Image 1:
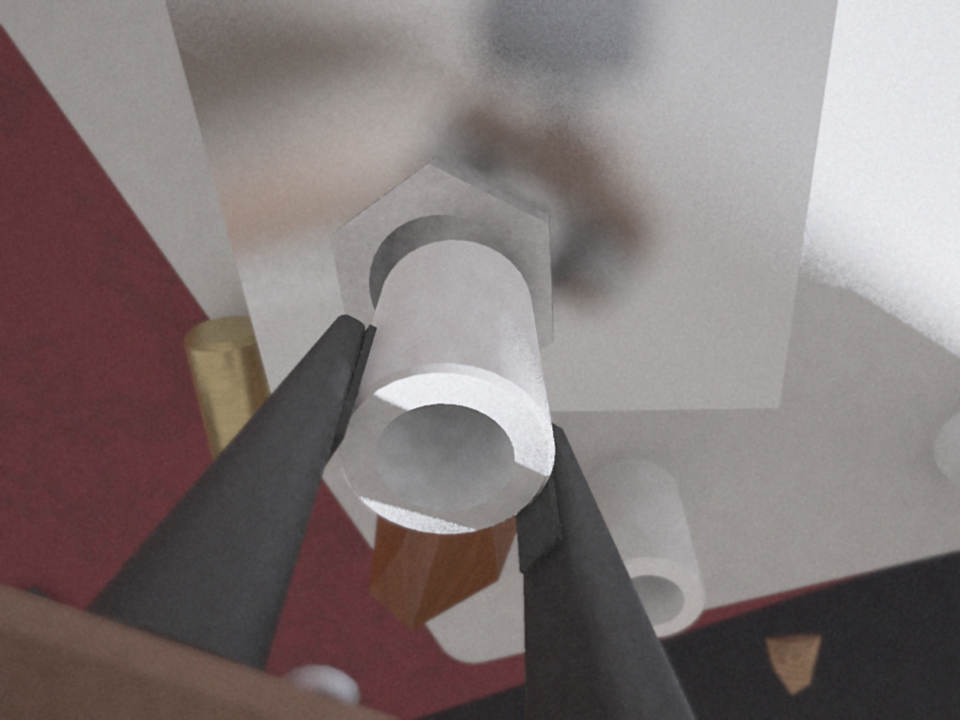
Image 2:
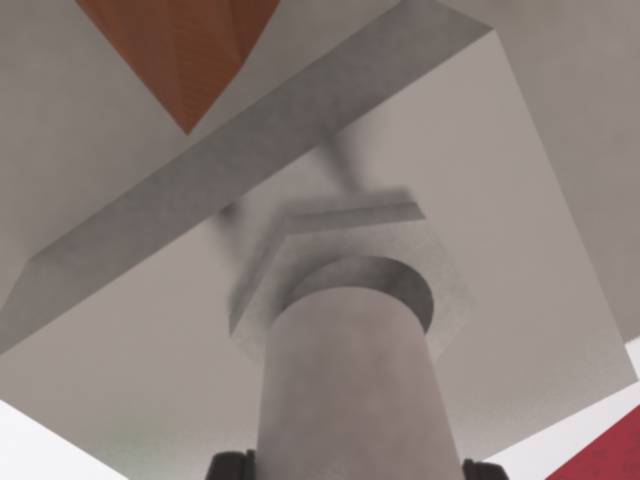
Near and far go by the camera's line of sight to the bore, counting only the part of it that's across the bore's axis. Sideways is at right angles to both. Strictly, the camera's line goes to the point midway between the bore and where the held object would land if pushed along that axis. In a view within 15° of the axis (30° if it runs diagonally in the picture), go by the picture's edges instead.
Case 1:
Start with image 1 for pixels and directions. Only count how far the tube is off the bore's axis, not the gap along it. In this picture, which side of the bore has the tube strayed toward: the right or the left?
It has strayed toward the right.
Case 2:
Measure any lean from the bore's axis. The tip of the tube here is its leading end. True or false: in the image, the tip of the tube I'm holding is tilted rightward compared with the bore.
False
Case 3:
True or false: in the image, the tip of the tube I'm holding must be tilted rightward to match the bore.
True
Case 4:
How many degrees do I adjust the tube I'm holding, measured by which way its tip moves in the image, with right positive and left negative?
8°
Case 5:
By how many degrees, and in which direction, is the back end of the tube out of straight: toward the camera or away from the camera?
2°, away from the camera
